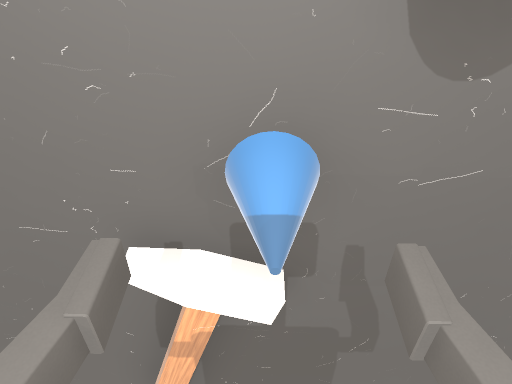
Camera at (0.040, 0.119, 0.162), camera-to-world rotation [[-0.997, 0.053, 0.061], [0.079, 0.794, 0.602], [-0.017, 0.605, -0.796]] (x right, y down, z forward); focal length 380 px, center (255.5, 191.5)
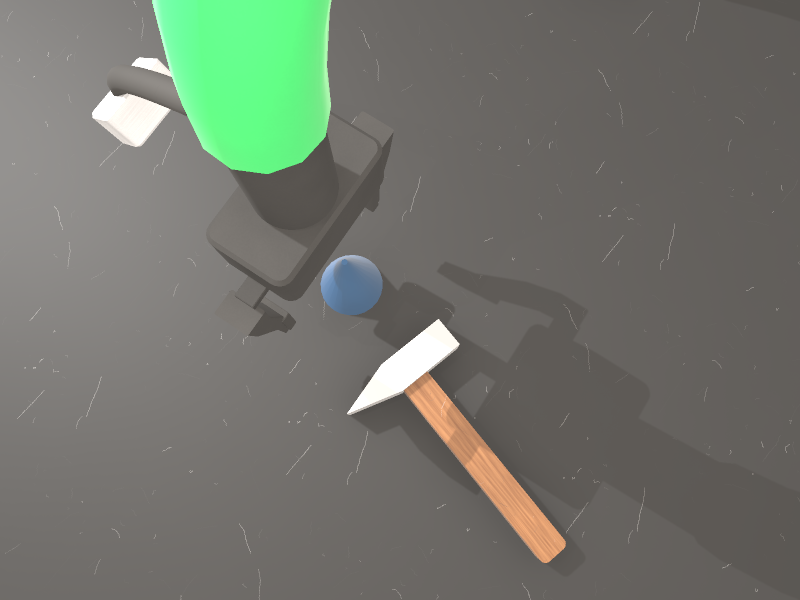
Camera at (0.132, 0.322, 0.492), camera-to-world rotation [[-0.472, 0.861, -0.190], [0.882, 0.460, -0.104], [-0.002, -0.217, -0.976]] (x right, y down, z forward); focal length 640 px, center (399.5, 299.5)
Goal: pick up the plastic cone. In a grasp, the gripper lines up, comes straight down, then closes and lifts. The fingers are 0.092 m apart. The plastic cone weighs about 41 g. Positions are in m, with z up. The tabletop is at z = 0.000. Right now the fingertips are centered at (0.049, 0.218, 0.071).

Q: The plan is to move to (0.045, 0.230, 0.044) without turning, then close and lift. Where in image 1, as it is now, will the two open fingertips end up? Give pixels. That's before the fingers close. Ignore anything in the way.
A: (162, 230) and (378, 234)

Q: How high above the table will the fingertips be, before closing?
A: 0.044 m

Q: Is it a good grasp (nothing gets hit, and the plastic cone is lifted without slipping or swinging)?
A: Yes.

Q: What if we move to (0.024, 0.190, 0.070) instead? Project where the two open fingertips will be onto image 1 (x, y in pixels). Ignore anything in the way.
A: (181, 189) and (484, 195)

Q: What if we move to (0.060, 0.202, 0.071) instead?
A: (81, 225) and (363, 231)

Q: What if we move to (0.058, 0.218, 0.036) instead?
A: (130, 197) and (347, 201)
